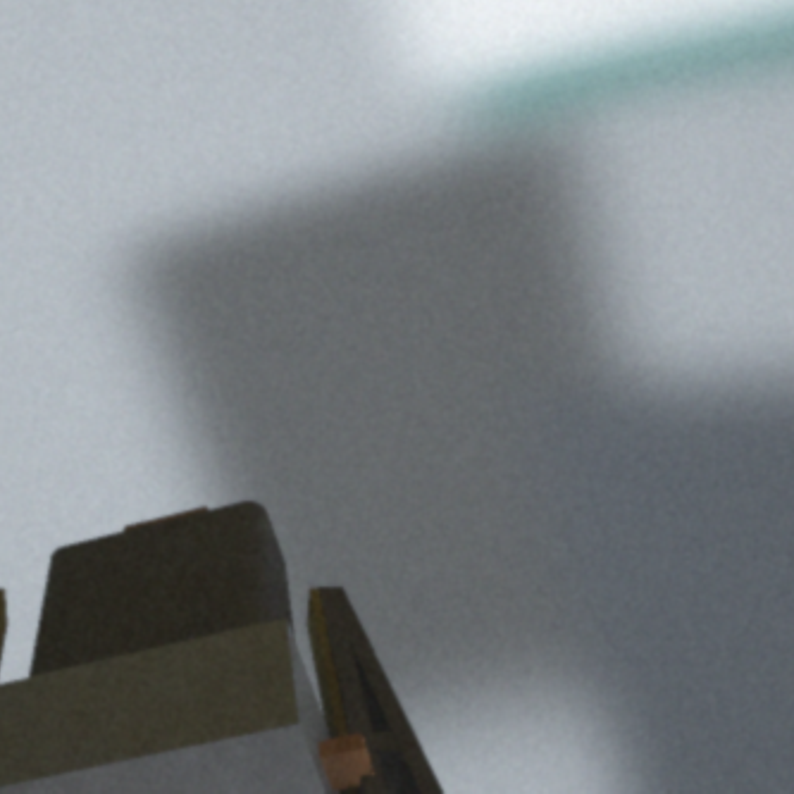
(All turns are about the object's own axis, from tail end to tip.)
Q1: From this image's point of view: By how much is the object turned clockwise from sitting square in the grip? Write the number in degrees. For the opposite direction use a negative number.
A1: -19
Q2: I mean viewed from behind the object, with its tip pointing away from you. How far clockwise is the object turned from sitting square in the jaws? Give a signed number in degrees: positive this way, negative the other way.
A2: -19
